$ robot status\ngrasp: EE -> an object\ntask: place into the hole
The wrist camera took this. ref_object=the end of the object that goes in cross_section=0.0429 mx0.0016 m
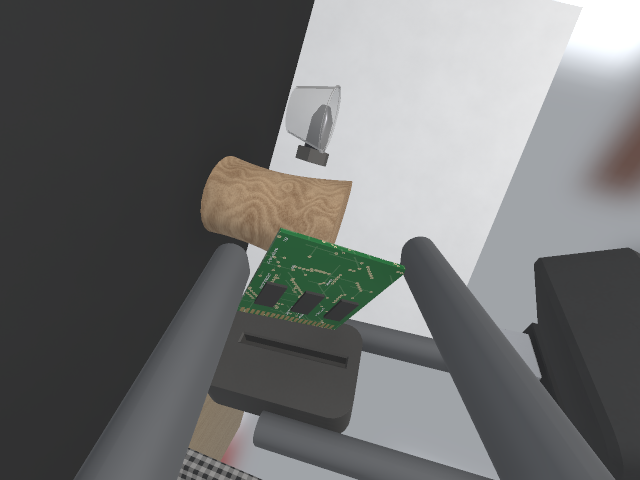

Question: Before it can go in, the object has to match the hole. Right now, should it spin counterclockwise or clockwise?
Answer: clockwise

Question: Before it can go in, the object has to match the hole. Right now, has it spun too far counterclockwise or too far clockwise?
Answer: counterclockwise

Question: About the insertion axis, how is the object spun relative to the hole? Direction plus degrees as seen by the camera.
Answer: CCW 17°

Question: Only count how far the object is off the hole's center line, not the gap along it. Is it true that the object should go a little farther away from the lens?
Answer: No

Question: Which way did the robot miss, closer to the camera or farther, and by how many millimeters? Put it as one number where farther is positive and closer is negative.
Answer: +7.3 mm

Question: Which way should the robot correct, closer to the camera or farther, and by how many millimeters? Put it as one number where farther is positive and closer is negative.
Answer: -7.3 mm

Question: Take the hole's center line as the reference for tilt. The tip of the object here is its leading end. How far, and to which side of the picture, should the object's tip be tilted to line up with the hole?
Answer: 24° to the right

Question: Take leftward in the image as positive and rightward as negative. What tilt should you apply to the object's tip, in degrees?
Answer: -24°

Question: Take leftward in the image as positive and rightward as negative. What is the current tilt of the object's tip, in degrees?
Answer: 24°

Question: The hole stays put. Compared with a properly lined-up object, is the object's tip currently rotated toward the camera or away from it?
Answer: The tip is rotated 12° away from the camera.

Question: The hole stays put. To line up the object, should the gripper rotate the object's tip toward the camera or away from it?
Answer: Rotate the tip 12° toward the camera.
